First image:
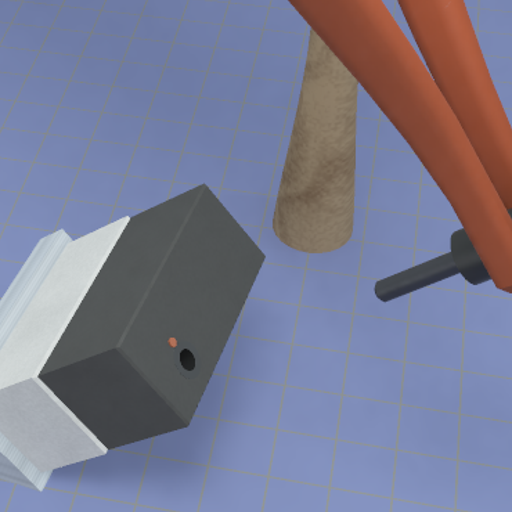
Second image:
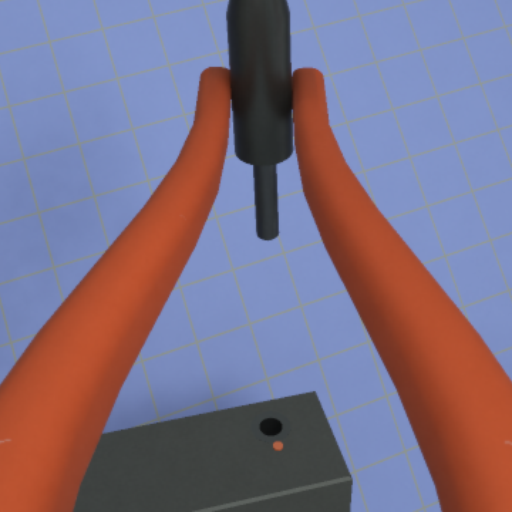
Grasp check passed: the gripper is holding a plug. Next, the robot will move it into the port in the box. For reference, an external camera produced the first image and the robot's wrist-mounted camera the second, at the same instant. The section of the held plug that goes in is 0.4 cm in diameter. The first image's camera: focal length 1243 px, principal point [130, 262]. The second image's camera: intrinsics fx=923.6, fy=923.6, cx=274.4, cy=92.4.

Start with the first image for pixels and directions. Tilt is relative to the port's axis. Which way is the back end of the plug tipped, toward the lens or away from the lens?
Away from the lens
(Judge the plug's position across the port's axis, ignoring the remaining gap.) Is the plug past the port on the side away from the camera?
Yes
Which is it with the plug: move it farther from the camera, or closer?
Move it closer to the camera, 1.1 mm.
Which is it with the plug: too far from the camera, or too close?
Too far from the camera, 1.1 mm.
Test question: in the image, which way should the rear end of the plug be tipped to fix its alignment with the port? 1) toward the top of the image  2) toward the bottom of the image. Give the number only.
2
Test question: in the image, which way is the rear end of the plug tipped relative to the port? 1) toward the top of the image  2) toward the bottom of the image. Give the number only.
1
